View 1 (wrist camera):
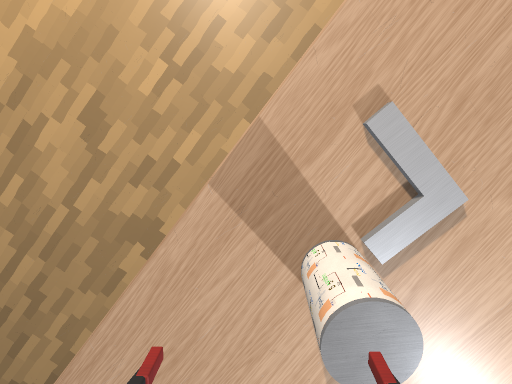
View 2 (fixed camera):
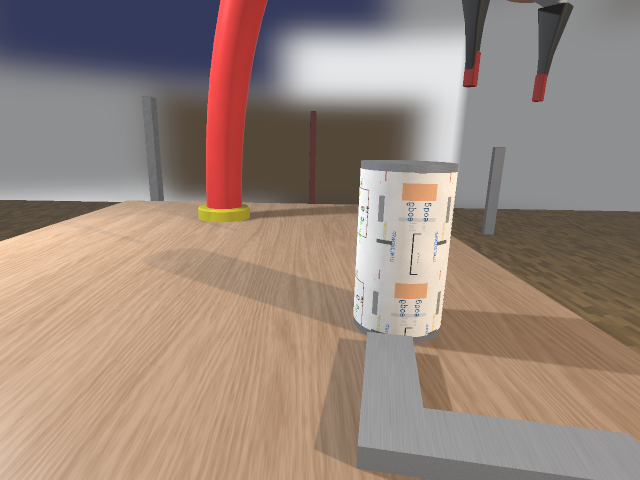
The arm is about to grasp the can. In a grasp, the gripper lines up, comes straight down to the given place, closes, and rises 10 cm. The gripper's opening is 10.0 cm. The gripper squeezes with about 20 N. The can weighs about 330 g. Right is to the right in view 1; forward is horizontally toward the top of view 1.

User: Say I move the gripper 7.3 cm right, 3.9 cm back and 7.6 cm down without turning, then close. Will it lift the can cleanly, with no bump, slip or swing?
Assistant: Yes.

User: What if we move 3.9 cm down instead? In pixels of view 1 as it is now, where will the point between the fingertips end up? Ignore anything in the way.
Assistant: [265, 311]

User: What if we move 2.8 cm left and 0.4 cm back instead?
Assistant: [208, 361]

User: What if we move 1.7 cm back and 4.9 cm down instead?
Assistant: [265, 327]

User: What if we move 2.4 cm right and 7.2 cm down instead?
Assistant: [299, 287]

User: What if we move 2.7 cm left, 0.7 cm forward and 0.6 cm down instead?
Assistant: [212, 333]

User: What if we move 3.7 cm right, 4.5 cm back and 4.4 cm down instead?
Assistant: [321, 371]

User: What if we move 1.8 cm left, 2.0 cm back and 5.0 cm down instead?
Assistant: [237, 329]
